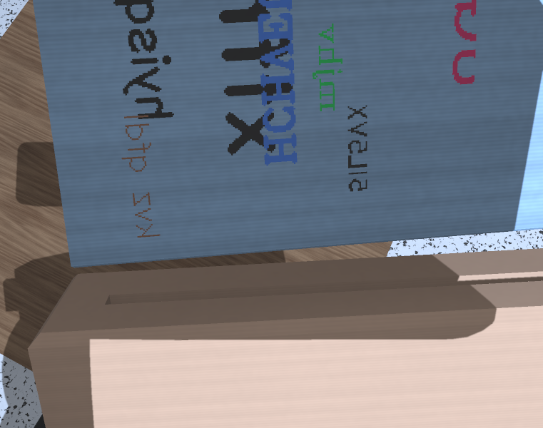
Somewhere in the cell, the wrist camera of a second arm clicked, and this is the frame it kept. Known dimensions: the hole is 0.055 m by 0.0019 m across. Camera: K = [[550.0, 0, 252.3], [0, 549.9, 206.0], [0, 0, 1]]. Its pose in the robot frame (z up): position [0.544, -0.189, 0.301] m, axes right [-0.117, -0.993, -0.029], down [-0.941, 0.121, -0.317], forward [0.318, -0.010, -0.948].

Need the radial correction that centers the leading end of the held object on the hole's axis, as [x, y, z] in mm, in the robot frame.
[3.2, -0.7, -4.1]

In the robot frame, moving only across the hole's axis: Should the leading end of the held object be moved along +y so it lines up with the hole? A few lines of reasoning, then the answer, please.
Move right ≈ -0.9 mm, along [-0.22, -0.96, 0.20]
Move farther from the camera ≈ 5.2 mm, along [0.58, -0.29, -0.76]
y: -0.9 × -0.96 + 5.2 × -0.29 = -0.6 mm
Answer: no

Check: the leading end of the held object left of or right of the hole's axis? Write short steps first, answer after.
Tip at [396, 239], hole at [385, 284]
Gap along the axis ≈ 7.1 mm
Pushed straight in, it lands at [394, 312]
Its miss has a component of 9.5 px right
Scale that way ≈ 11.01 px/mm
Offset = 9.5 / 11.01 = 0.9 mm
Answer: right

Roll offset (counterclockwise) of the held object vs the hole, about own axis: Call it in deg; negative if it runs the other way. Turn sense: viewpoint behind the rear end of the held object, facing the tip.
+6

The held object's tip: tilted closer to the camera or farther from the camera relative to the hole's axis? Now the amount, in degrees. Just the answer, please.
5 degrees closer

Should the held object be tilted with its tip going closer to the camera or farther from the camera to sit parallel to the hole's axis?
farther

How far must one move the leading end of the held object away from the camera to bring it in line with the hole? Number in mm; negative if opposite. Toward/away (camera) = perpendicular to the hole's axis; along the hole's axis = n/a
+5.2

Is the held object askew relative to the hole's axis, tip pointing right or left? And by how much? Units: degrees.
1 degree right

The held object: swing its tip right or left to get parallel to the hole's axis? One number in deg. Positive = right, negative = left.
-1
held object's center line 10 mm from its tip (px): [398, 121]
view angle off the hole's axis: 62 degrees
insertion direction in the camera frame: [0.06, 0.94, 0.34]
